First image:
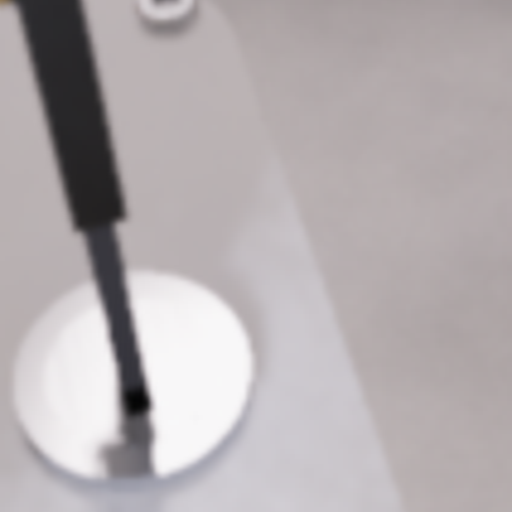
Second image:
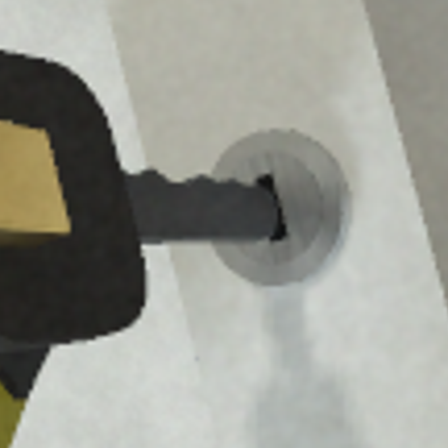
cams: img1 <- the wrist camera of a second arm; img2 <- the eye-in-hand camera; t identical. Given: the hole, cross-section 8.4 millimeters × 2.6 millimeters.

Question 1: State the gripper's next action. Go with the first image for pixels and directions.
It's lined up and straight, so guide it straight in.
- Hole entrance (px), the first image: (131, 371)
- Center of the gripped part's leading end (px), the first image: (129, 364)
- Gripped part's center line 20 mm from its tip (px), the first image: (96, 222)
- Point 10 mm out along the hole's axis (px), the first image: (115, 305)
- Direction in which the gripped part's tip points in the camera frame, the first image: [0.06, 0.61, 0.79]
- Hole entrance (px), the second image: (271, 208)
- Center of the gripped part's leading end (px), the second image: (268, 207)
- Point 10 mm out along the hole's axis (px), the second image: (231, 206)
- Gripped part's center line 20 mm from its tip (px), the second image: (181, 203)
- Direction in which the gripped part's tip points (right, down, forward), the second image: [0.40, -0.03, 0.92]
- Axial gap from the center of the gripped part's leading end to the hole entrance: 0.9 mm
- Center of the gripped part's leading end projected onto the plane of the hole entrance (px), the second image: (271, 207)
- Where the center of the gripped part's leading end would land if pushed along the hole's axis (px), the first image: (131, 370)
